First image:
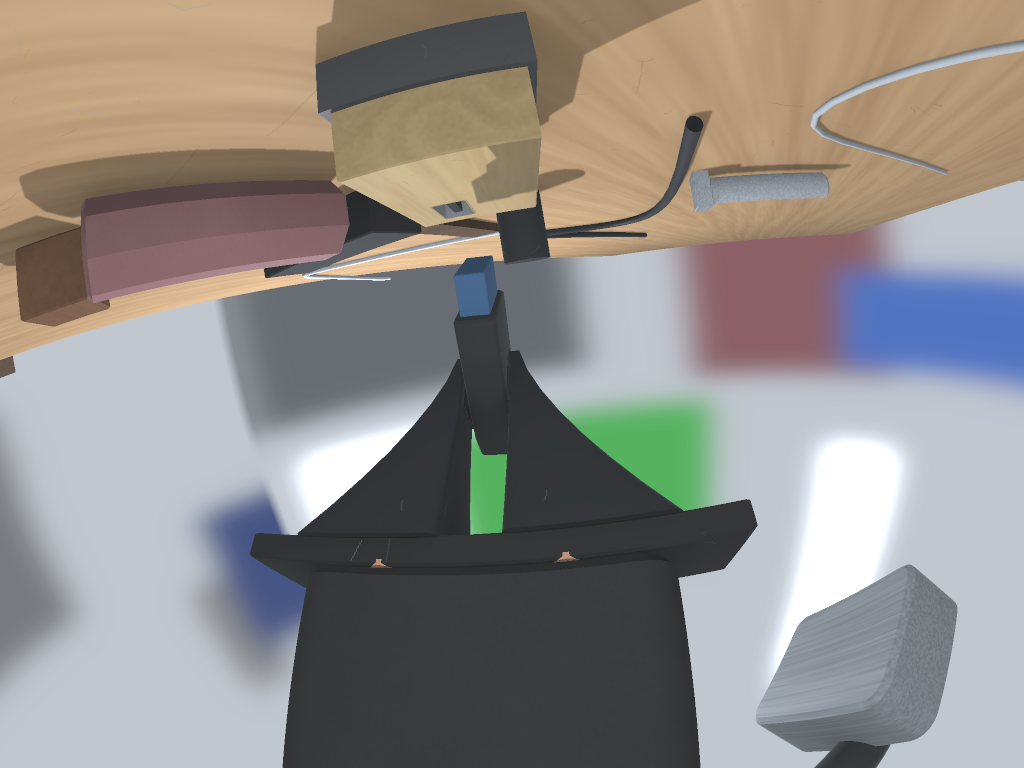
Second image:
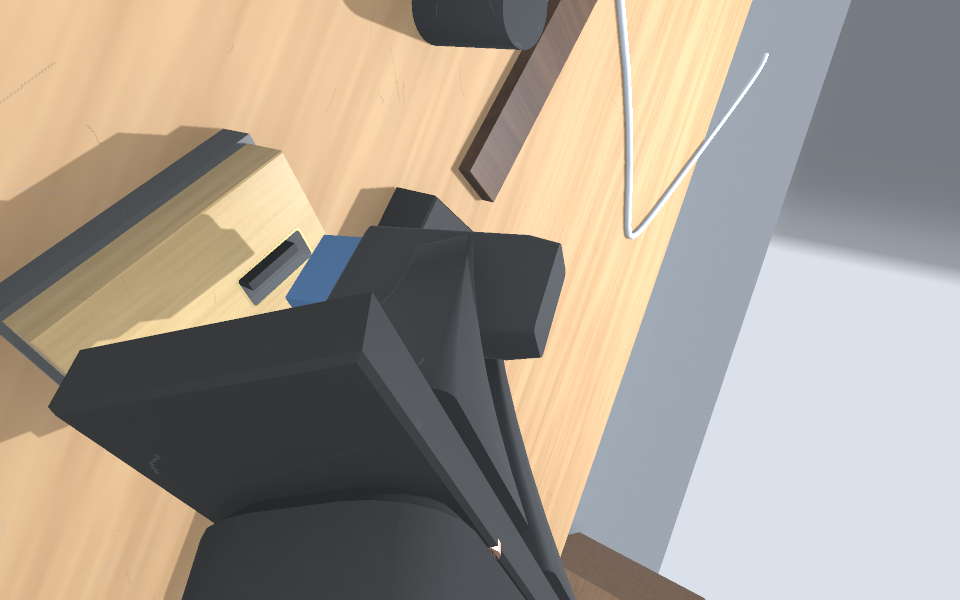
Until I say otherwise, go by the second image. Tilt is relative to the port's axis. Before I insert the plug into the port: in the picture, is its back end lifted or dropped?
Lifted

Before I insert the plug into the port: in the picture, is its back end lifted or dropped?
Lifted

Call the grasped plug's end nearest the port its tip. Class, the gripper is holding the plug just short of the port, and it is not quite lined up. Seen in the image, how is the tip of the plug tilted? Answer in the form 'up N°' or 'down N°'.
down 12.6°

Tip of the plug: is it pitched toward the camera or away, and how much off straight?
Toward, 11.7°

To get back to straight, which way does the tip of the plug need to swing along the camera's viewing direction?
Away from the camera

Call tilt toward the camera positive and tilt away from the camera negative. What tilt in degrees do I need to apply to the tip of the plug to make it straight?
-11.7°

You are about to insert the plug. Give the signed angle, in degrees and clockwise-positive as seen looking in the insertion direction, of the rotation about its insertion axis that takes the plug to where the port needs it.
+3.9°

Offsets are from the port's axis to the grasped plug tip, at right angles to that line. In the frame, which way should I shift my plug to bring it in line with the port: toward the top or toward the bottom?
bottom

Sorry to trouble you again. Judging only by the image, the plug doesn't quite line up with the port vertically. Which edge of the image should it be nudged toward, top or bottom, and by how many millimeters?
Bottom, 0.8 mm

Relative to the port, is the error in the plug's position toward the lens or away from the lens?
Toward the lens

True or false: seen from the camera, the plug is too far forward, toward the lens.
True

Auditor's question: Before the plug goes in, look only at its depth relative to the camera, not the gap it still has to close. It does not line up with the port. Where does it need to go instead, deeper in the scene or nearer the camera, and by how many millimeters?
Deeper in the scene, 2.5 mm
